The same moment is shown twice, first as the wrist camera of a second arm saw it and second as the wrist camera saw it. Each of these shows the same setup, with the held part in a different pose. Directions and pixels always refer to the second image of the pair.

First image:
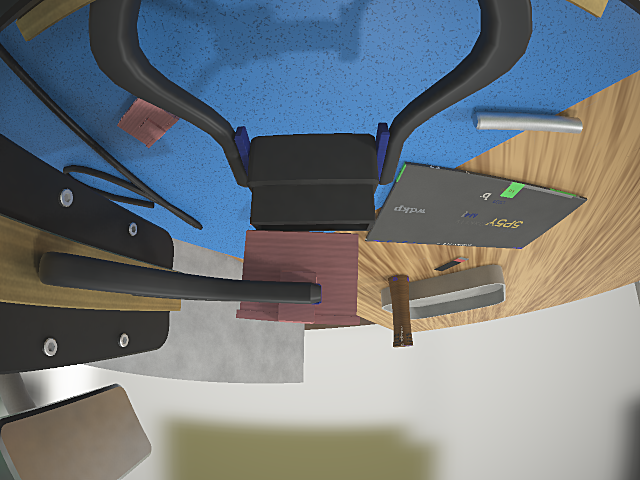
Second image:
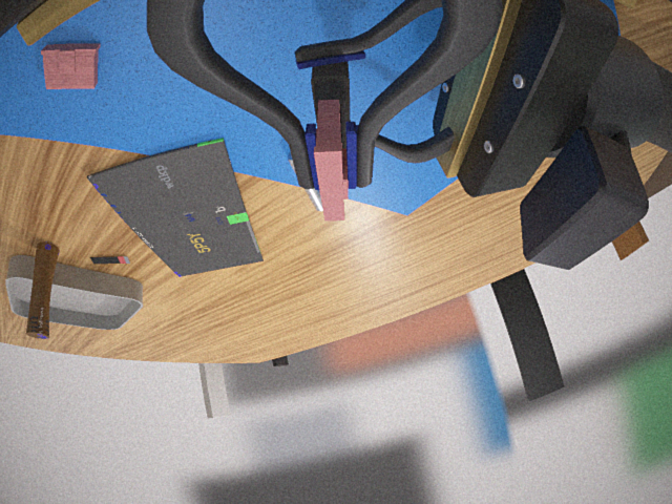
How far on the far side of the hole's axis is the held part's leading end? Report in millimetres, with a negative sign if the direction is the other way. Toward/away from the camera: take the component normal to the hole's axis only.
-3
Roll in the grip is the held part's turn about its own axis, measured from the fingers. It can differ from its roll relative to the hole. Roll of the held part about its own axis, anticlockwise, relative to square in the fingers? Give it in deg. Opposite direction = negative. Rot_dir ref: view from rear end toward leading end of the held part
0
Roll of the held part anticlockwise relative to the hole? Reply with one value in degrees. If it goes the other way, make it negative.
0
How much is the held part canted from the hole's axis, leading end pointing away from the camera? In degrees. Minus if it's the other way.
+3
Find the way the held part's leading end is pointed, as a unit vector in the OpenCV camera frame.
[-0.01, -0.90, 0.44]

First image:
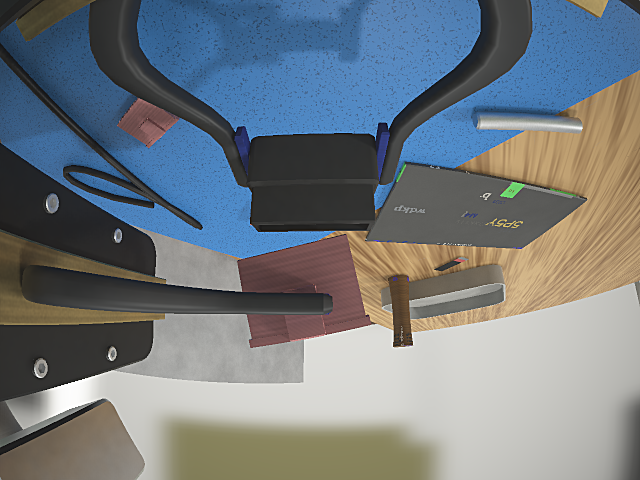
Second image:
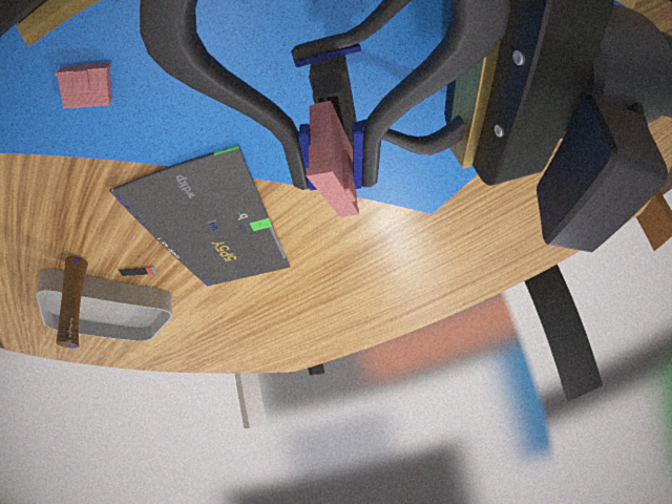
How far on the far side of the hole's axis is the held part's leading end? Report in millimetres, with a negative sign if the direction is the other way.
-5
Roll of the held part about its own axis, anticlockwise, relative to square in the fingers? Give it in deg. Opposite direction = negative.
+13
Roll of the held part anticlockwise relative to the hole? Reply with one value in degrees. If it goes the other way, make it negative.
+6
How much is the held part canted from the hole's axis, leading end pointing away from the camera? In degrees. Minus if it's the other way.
-12
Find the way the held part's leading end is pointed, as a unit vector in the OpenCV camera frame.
[-0.03, -0.97, 0.23]

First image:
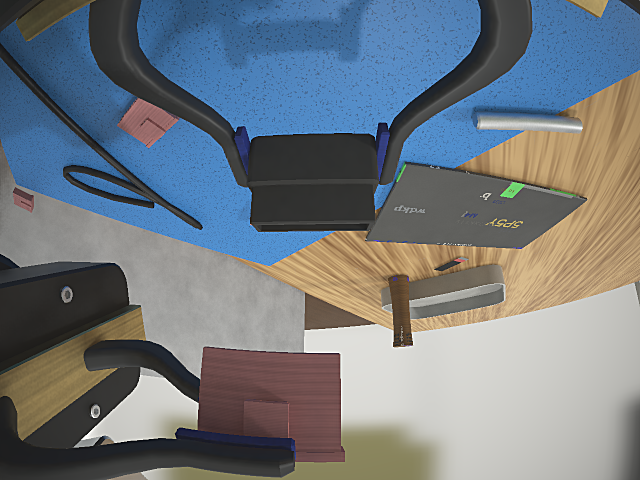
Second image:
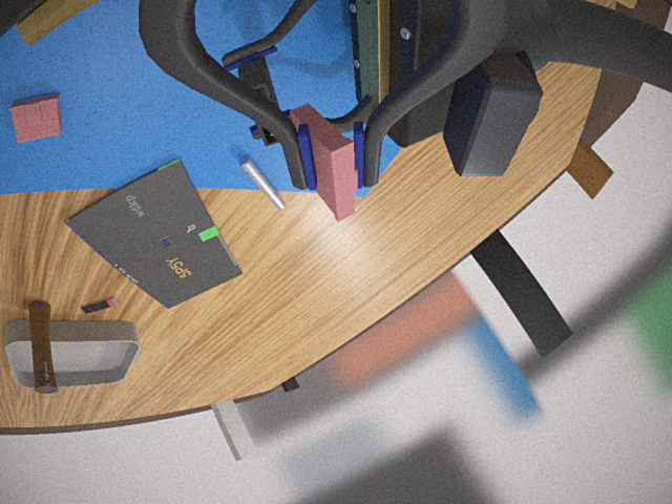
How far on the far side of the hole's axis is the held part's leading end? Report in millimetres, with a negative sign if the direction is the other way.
-8
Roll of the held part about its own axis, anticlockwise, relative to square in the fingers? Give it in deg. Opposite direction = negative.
+1
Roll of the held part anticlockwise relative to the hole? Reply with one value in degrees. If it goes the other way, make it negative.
-3
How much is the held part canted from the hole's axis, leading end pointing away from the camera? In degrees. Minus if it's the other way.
+1
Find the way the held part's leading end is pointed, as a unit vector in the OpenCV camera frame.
[-0.53, -0.74, 0.41]

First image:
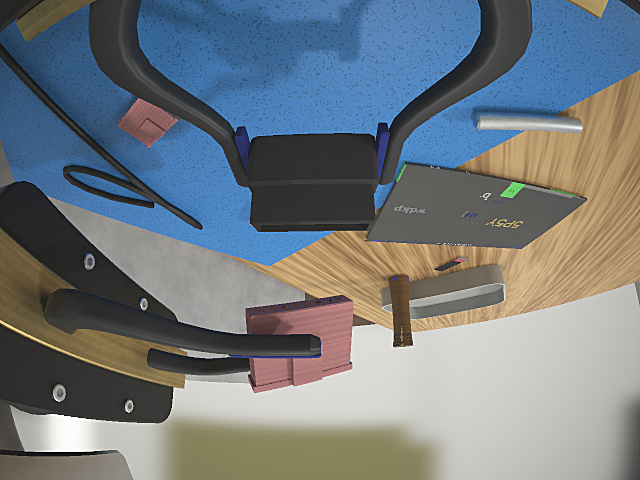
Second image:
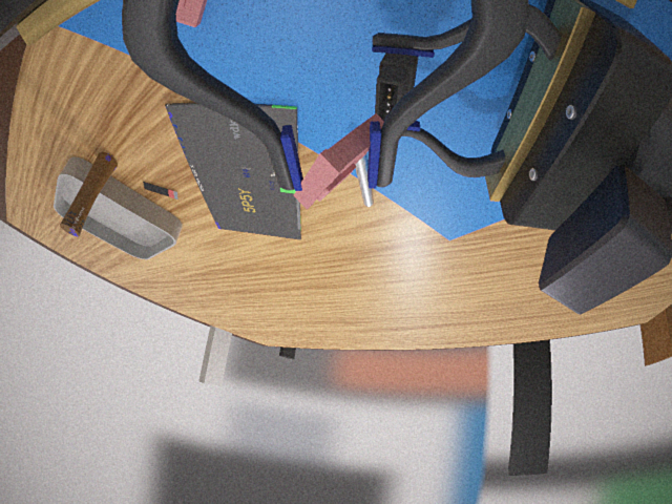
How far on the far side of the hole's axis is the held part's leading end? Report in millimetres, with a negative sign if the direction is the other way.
-2
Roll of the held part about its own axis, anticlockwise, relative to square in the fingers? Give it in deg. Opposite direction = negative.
-30
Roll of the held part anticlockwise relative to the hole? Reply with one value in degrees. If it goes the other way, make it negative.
-28
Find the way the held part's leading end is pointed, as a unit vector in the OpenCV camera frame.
[0.65, -0.68, 0.34]

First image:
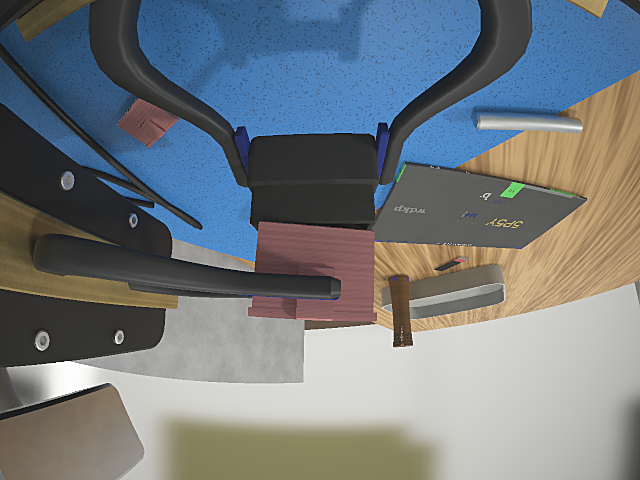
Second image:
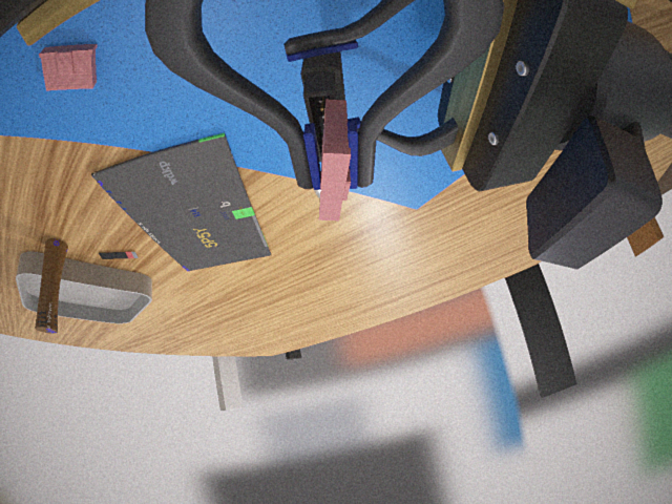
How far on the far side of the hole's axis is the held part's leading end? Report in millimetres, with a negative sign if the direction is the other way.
+1
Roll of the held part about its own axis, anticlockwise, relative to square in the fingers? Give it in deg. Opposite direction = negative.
-8
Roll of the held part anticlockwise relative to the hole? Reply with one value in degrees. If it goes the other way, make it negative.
-10
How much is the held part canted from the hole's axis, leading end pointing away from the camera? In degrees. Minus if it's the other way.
+3
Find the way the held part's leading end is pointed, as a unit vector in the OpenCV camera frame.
[-0.01, -0.91, 0.42]
